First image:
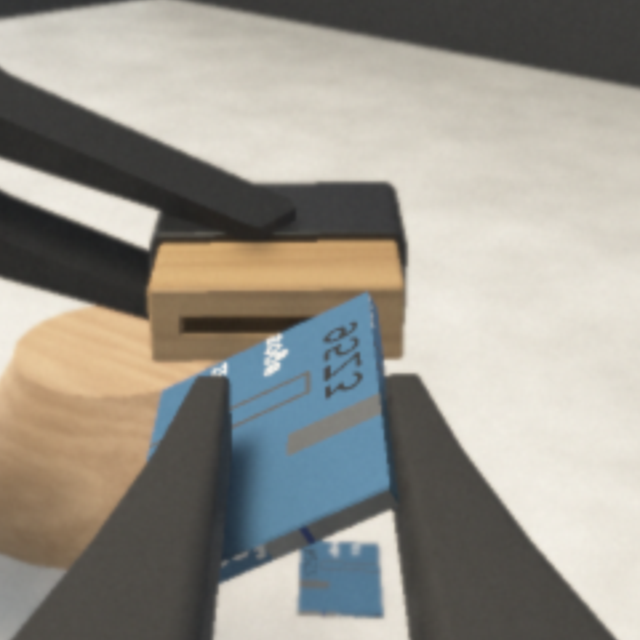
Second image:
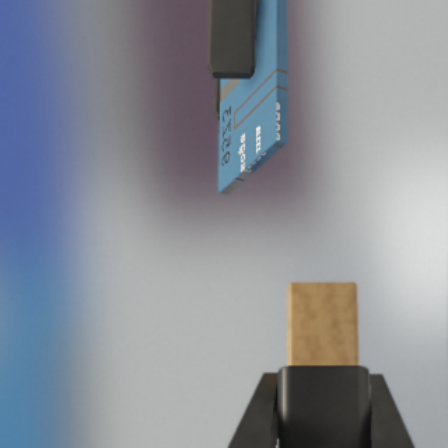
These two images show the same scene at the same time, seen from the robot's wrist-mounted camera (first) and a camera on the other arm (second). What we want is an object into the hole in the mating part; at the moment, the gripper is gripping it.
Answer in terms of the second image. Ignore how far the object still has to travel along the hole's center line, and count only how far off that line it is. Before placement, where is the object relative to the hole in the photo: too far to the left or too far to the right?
It's too far to the left.
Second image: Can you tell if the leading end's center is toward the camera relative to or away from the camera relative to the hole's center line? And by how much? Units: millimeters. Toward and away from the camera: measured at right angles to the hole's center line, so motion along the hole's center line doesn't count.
Toward, 0.1 mm
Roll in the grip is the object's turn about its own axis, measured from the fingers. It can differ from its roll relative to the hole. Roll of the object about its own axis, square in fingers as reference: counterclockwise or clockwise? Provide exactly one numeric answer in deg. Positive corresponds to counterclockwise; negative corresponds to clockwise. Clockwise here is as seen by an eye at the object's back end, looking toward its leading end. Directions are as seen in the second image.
28
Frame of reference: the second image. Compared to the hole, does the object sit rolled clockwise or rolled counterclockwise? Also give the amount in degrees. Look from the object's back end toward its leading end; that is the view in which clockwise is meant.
Counterclockwise, 28 degrees
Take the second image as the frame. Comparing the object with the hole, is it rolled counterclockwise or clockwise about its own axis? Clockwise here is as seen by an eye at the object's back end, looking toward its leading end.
Counterclockwise
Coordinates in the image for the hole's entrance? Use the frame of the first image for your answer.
(276, 325)
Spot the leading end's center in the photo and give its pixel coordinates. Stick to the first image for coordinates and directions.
(267, 349)
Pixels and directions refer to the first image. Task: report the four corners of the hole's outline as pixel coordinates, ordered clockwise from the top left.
(181, 318), (372, 316), (371, 333), (182, 335)
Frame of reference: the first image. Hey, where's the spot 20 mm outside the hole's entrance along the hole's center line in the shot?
(273, 411)
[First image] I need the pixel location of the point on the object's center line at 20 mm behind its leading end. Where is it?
(260, 464)
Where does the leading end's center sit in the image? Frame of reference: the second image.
(251, 169)
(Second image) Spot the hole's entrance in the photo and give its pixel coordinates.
(319, 313)
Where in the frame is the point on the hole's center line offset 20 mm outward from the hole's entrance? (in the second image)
(318, 206)
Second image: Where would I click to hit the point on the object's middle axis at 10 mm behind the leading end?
(251, 120)
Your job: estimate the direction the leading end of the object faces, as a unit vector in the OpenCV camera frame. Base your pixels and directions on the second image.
[0.03, 0.95, -0.31]
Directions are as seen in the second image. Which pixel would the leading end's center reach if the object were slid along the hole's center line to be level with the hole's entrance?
(249, 312)
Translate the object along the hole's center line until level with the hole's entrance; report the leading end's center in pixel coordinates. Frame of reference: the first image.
(273, 240)
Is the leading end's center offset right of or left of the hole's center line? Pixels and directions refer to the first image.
Left
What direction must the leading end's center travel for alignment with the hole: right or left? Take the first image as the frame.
Right
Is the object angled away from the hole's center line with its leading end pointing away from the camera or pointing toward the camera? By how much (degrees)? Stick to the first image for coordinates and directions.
0 degrees
